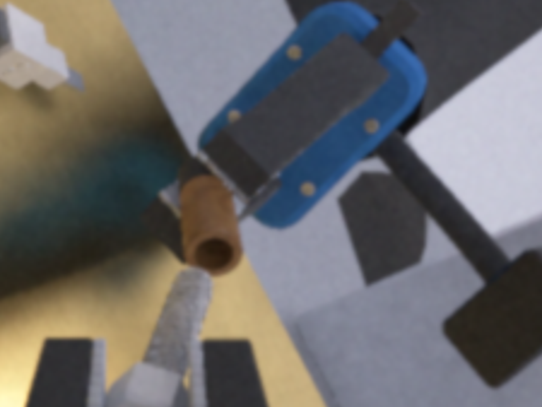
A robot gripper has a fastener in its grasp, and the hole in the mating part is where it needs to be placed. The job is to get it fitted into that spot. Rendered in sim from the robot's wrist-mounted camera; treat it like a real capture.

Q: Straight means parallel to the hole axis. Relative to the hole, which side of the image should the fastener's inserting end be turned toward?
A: Left
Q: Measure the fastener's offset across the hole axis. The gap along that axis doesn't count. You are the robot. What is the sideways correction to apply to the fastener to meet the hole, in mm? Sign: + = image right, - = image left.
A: +5 mm
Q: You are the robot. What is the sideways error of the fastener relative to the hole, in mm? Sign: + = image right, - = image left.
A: -5 mm
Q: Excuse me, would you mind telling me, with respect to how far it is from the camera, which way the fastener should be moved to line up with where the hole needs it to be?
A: Farther from the camera
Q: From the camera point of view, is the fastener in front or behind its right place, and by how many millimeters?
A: In front, 16 mm
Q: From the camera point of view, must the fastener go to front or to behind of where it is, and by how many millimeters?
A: To behind, 16 mm
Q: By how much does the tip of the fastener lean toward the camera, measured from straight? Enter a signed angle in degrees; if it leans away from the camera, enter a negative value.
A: -5°
